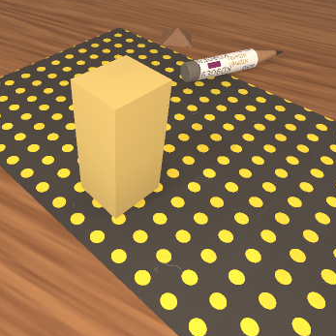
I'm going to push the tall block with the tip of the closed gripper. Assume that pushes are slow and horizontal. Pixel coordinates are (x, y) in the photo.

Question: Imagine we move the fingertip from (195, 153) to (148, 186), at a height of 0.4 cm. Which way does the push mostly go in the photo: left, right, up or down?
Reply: left

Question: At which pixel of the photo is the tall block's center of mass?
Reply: (120, 140)

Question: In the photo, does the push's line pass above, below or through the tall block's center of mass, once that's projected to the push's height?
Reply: Below it

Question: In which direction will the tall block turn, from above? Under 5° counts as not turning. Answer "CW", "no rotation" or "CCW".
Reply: CW
